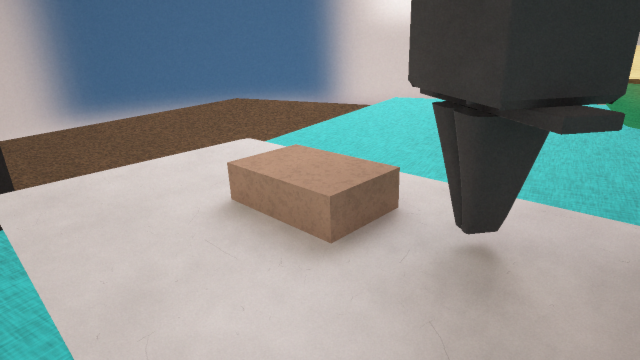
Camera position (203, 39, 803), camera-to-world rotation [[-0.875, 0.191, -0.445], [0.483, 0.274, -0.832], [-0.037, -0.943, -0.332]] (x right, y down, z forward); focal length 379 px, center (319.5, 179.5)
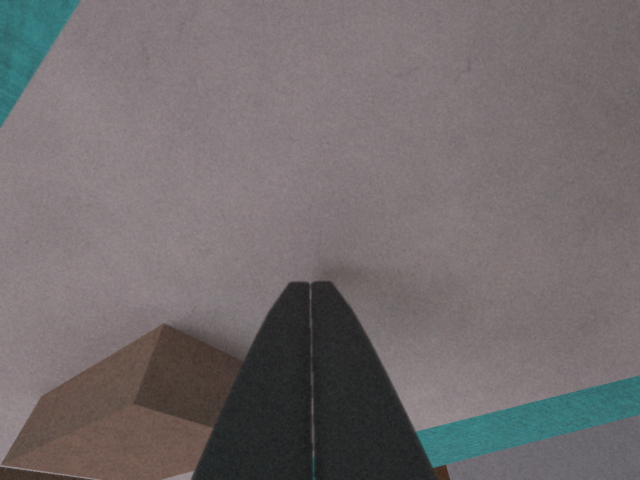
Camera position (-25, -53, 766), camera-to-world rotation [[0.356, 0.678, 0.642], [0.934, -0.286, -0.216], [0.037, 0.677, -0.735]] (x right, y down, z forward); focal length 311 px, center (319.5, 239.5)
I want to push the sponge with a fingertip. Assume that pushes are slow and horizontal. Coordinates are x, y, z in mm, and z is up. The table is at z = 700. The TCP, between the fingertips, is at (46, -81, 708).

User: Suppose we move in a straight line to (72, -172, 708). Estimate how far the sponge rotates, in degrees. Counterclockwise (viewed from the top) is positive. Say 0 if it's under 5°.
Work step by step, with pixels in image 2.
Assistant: The push goes from (310, 297) to (129, 385).
In image 2, it goes mostly left.
The center of mass is at (150, 419). Projected to the push's height, it's at (154, 406).
The push's line passes above the center of mass.
Pushing left, above the center of mass, turns it counterclockwise.
Answer: 24
